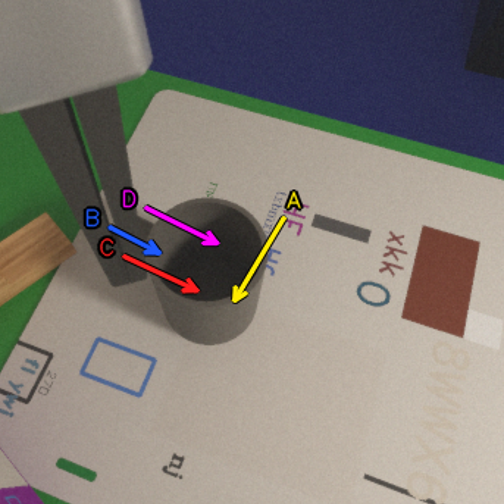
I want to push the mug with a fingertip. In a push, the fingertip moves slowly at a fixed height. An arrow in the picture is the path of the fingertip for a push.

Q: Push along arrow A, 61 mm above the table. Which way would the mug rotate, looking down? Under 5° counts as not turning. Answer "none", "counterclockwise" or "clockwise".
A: clockwise

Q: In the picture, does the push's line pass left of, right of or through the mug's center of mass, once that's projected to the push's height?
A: Right of it

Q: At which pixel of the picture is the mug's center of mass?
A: [200, 277]

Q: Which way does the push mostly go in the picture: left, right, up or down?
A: down
